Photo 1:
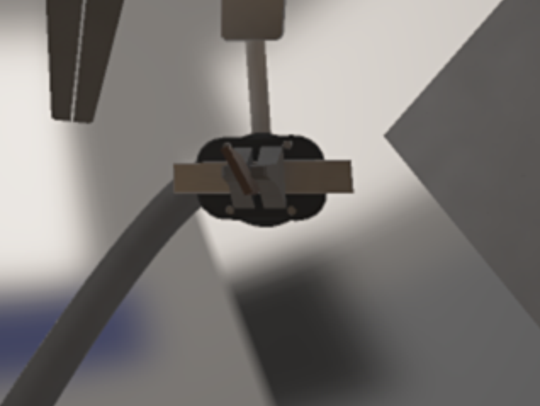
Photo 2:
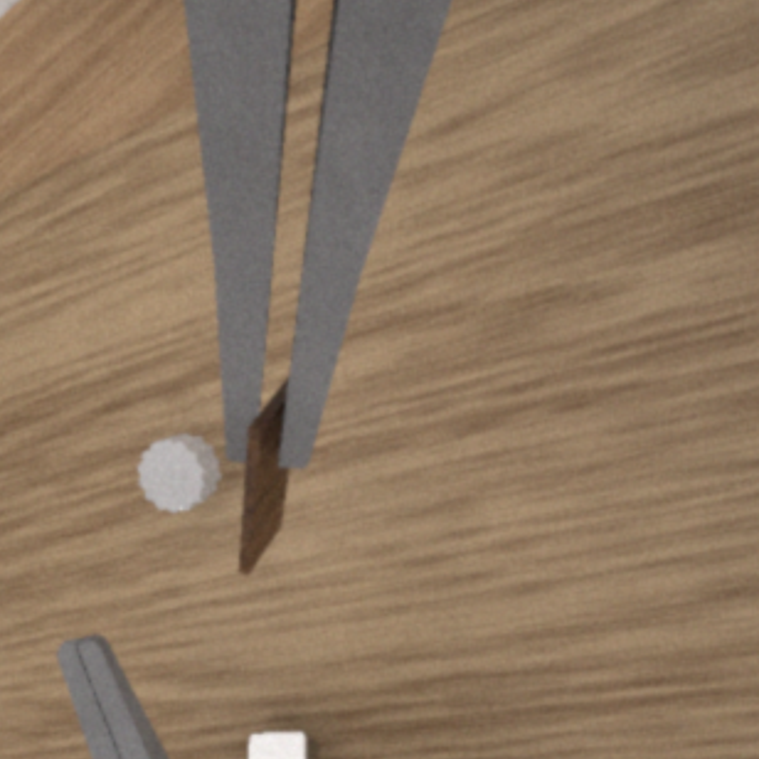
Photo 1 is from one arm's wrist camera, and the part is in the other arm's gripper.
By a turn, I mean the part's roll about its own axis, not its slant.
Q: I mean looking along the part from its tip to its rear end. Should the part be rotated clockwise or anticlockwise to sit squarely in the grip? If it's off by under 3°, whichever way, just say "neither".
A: Clockwise
